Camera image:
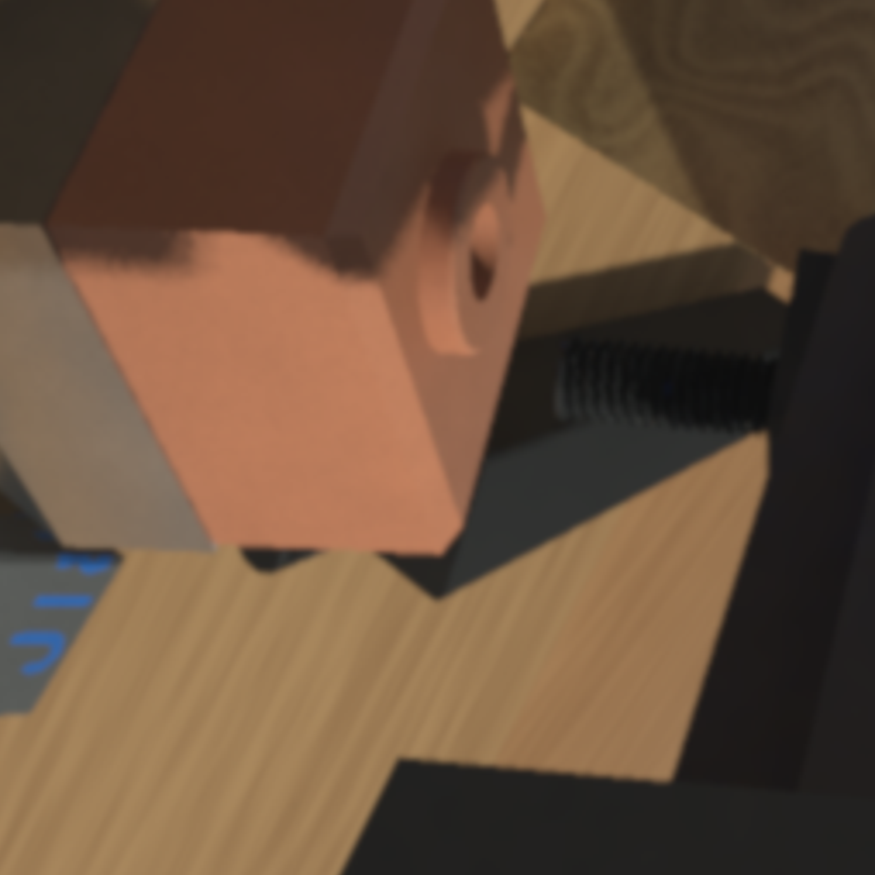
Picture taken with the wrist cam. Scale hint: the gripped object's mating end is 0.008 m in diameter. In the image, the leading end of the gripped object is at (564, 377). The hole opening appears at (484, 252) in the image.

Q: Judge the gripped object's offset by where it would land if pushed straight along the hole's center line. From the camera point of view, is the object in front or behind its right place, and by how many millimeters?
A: Behind, 5.6 mm
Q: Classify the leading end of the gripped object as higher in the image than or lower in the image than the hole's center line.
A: lower
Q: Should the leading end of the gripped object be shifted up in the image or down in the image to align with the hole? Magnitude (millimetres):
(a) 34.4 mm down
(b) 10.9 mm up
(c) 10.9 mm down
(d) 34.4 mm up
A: b
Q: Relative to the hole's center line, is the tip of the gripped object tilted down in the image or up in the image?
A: up
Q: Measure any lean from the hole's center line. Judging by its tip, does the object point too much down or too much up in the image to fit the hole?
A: up
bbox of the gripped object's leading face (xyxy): [553, 335, 574, 418]
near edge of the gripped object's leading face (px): (555, 378)
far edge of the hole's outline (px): (497, 254)
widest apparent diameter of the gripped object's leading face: 84 px
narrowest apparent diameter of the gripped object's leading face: 17 px
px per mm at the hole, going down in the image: 11.1
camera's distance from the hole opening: 17.7 cm
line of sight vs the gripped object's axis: 78°
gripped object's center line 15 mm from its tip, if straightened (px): (726, 384)
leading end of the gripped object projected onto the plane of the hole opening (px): (491, 373)
